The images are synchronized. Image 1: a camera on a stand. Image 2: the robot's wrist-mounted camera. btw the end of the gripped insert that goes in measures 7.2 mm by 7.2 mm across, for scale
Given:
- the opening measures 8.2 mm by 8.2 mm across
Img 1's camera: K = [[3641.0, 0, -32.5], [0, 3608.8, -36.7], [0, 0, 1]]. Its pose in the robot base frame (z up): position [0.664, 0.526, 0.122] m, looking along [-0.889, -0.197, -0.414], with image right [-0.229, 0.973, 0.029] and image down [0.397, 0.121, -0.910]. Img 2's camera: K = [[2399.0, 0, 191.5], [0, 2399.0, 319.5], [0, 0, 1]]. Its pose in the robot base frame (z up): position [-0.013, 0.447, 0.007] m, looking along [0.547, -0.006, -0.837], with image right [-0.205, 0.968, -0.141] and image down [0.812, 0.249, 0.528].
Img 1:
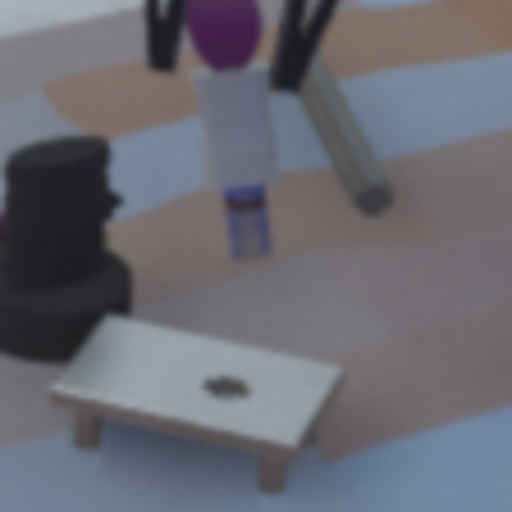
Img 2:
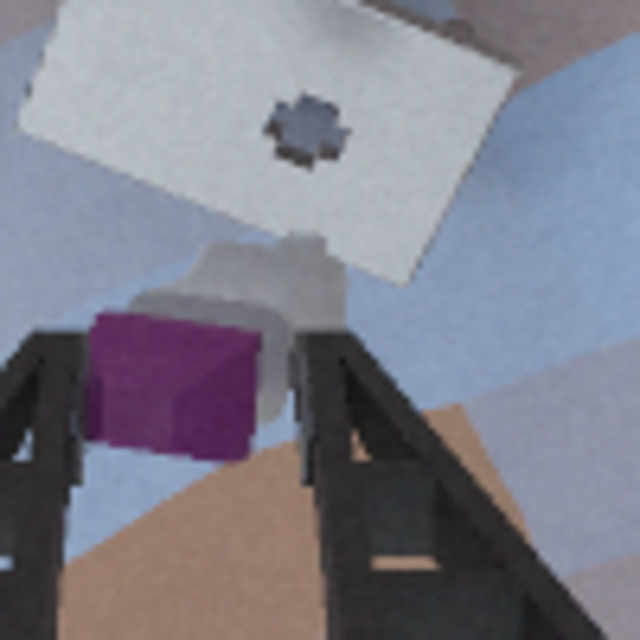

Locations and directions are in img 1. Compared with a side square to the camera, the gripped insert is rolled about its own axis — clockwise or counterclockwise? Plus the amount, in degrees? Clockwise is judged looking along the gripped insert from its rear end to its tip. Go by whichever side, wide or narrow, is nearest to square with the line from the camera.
Unclear from this view: probably between 25° clockwise and 27° counterclockwise. I'd look again from closer, or from another side.
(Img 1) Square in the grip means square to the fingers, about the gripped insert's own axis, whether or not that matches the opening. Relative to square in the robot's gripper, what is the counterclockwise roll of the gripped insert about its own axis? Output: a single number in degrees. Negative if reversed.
-4
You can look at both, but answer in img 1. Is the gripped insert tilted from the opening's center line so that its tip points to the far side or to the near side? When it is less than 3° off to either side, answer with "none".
Near side
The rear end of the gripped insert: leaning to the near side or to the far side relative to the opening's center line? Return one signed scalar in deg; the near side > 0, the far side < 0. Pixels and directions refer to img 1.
-17
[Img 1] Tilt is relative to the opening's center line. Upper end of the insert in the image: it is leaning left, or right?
left
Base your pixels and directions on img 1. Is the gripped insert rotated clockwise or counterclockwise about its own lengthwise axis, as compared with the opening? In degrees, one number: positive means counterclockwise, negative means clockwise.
21
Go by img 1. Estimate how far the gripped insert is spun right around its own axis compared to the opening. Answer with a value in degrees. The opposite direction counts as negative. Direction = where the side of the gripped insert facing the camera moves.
21
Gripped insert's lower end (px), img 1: (252, 256)
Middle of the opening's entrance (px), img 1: (227, 387)
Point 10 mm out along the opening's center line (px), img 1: (230, 339)
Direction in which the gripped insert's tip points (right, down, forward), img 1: [0.13, 0.99, 0.12]
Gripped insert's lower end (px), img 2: (306, 269)
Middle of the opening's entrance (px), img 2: (306, 133)
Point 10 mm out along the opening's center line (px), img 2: (297, 179)
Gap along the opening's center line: 0.0272 m
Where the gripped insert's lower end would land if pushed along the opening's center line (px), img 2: (333, 136)
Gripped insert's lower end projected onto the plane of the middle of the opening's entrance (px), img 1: (242, 388)
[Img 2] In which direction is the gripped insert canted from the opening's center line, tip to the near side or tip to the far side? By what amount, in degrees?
Far side, 16°
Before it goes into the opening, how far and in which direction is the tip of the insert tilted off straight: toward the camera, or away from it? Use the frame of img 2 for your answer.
16° away from the camera
